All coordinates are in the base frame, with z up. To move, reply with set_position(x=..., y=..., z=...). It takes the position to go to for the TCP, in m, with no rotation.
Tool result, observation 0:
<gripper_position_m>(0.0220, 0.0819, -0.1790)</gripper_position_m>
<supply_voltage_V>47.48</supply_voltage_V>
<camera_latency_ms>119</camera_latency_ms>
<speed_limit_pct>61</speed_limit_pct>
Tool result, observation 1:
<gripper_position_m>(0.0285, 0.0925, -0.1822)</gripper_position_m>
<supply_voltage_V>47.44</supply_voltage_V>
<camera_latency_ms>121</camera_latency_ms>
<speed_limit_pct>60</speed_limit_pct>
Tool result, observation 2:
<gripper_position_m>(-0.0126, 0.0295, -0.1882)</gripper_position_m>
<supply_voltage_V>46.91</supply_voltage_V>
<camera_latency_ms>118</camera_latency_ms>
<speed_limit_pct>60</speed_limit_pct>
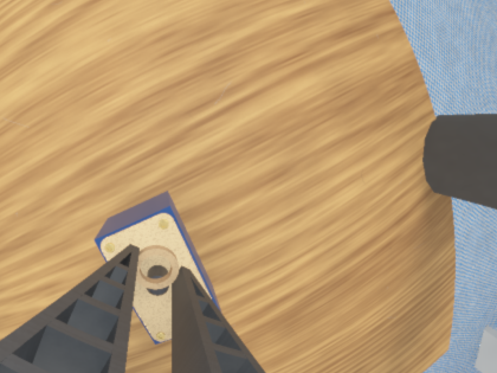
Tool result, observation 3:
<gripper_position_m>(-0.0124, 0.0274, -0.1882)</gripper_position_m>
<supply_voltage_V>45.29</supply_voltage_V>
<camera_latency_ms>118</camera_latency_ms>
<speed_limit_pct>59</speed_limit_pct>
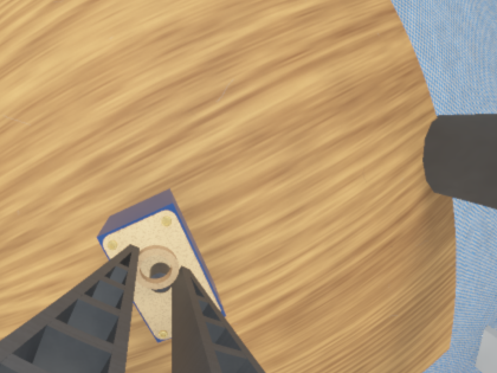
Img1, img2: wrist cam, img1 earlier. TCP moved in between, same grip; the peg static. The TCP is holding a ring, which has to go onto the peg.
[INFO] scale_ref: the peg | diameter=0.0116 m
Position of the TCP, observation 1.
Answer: (0.0285, 0.0925, -0.1822)
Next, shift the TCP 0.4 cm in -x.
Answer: set_position(x=-0.0164, y=0.0274, z=-0.1882)
